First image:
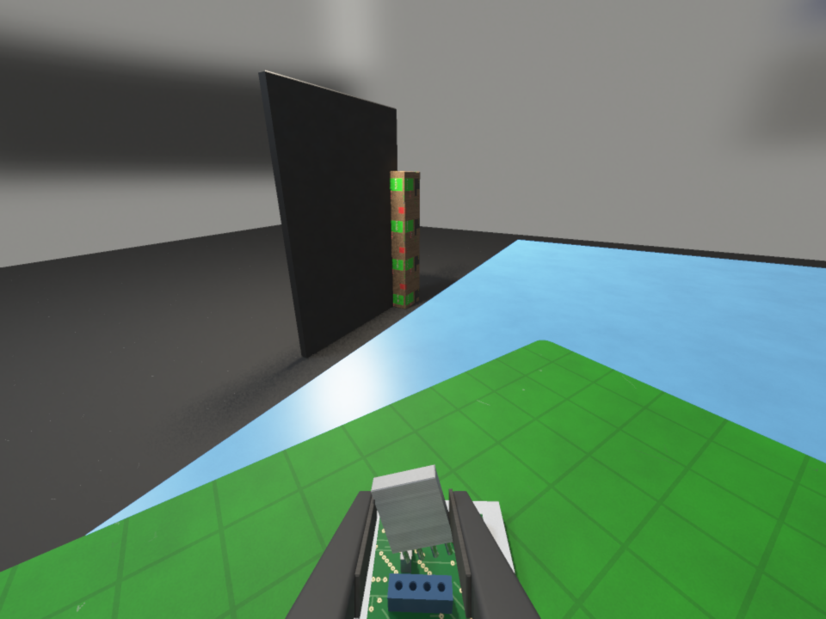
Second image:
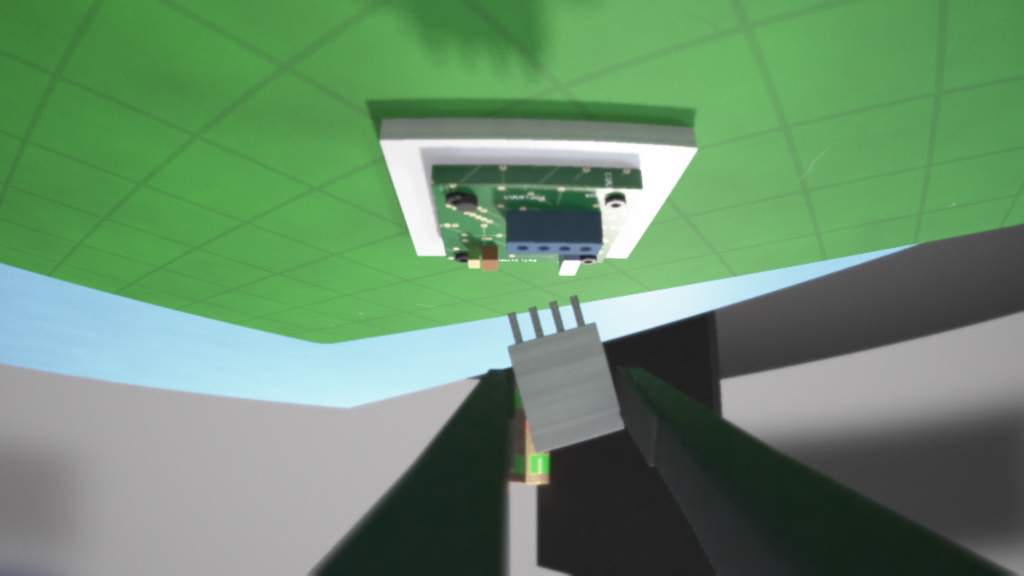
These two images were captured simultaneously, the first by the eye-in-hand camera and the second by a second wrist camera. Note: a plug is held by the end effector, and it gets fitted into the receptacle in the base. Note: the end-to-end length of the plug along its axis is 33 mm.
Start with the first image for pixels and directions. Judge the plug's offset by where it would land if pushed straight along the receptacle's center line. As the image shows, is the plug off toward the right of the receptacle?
Yes
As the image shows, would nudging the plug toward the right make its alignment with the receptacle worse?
Yes
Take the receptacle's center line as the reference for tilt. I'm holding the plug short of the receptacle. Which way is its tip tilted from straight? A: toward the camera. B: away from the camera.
A
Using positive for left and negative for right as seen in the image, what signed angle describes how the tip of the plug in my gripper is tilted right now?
-16°
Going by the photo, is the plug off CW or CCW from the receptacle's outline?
It's off 2° CCW.
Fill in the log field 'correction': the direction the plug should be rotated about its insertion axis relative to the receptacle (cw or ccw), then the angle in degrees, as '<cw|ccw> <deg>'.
cw 2
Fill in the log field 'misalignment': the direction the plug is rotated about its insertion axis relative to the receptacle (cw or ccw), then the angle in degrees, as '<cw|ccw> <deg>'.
ccw 2
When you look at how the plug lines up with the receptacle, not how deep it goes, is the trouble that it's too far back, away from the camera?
Yes
